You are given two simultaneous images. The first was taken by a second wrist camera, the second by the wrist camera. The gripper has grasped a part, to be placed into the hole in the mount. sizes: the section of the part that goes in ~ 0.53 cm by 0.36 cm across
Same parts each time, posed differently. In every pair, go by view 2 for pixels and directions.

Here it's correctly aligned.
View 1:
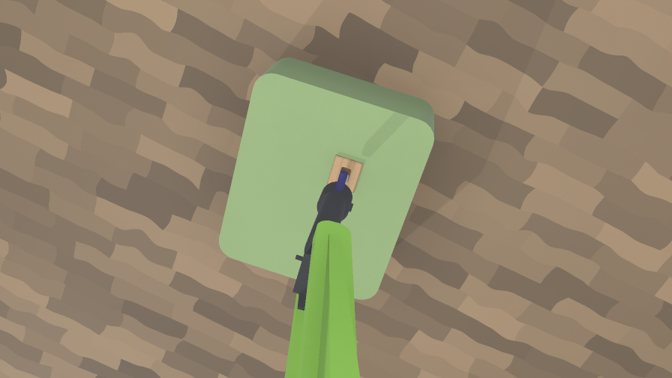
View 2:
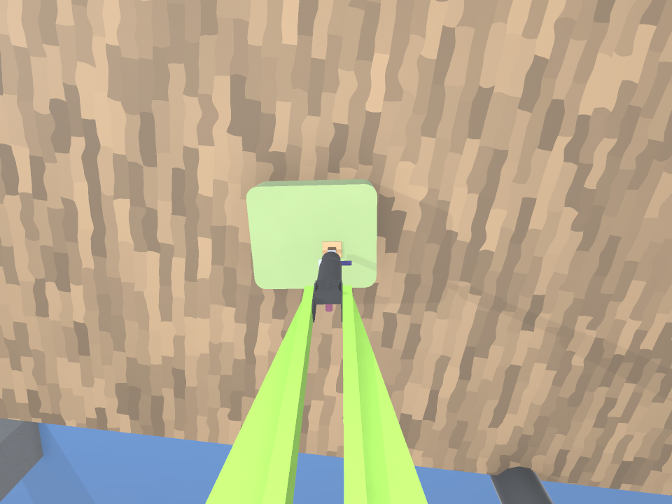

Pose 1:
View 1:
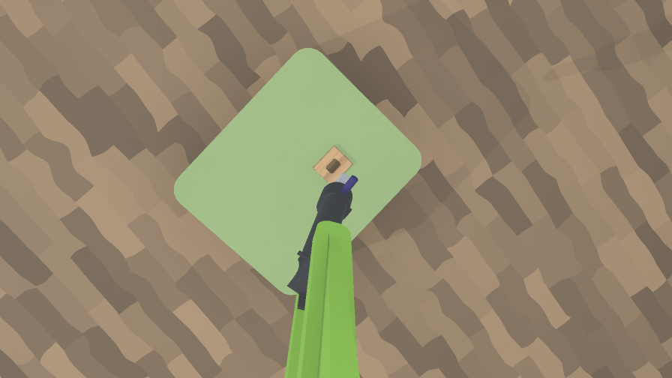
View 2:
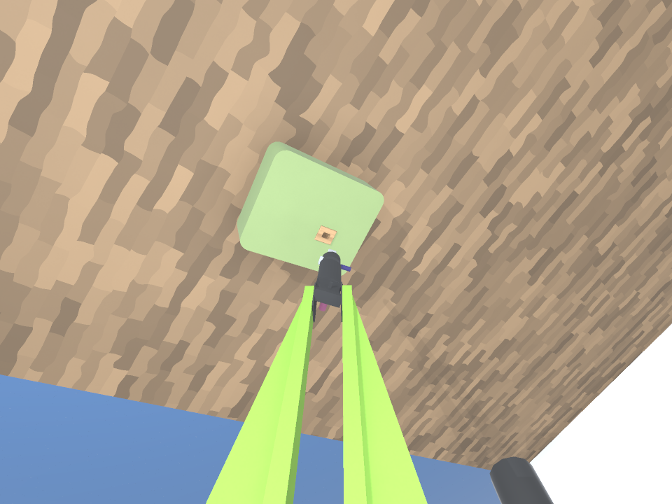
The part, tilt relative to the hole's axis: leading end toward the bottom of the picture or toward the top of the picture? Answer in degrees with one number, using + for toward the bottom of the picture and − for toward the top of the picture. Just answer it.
9.7
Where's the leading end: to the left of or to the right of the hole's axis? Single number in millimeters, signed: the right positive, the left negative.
-2.3
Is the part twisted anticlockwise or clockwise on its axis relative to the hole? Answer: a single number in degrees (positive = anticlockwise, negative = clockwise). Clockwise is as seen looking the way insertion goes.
8.6
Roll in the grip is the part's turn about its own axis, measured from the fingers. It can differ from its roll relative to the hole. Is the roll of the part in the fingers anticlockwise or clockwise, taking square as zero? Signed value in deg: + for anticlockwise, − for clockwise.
-19.1

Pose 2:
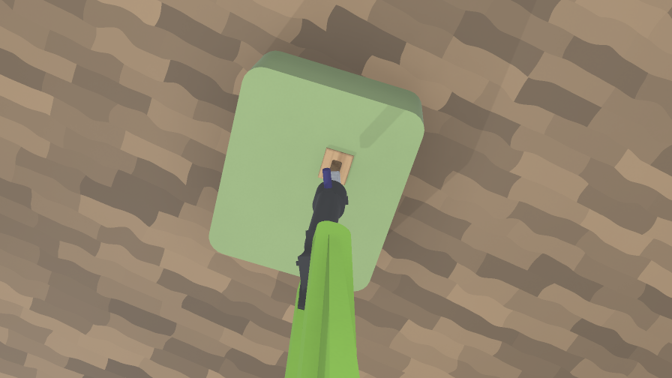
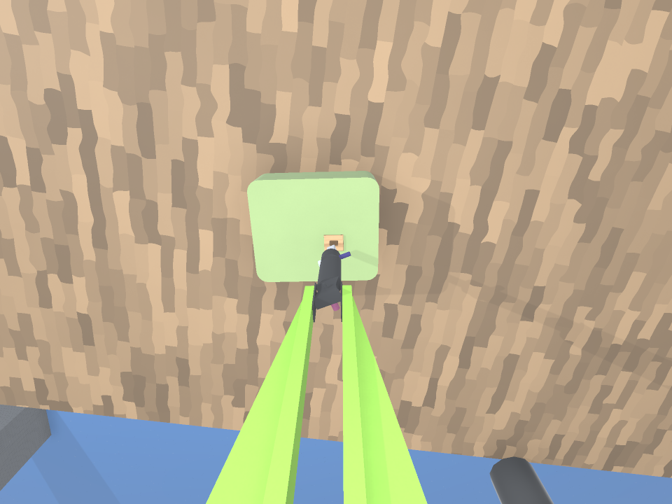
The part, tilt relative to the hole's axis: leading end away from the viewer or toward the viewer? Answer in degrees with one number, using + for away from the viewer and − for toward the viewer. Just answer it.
0.0
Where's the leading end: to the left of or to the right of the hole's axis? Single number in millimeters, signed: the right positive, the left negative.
-1.2
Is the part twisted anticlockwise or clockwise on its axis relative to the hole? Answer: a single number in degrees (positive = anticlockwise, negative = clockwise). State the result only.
20.7
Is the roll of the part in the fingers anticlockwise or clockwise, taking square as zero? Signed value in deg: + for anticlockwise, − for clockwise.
20.7

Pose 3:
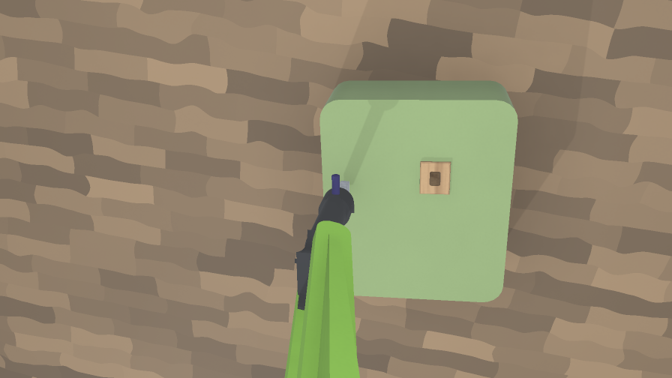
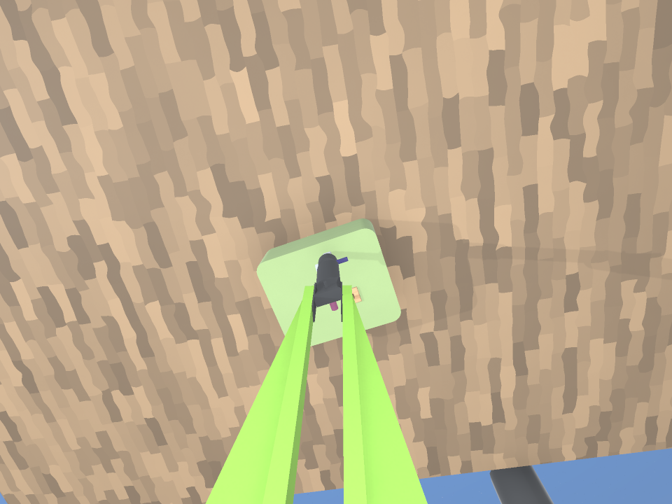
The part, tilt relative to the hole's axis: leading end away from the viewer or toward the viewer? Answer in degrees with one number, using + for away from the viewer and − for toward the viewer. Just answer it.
2.0
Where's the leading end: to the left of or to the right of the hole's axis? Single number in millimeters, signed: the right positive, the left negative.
-15.7
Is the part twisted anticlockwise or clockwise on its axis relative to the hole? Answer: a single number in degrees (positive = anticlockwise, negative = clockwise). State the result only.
-1.3
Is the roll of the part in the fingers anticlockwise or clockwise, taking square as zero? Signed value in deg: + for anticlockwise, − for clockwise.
16.7
